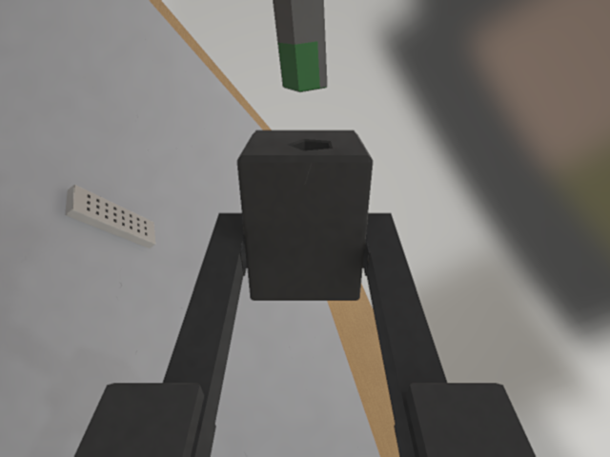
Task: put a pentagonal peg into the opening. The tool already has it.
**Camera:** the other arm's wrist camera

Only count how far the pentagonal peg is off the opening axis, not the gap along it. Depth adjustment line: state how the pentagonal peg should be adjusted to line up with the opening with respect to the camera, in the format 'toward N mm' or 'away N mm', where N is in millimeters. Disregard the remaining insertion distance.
away 3 mm
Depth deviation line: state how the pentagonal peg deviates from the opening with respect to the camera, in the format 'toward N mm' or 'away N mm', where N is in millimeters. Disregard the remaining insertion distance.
toward 3 mm
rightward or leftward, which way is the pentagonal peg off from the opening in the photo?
leftward
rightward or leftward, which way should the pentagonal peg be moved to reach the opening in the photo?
rightward
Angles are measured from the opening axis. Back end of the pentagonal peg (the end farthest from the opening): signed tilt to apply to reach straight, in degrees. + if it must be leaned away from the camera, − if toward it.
8°
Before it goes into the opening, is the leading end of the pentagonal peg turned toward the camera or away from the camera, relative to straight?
away
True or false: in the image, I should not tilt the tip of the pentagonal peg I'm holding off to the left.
False
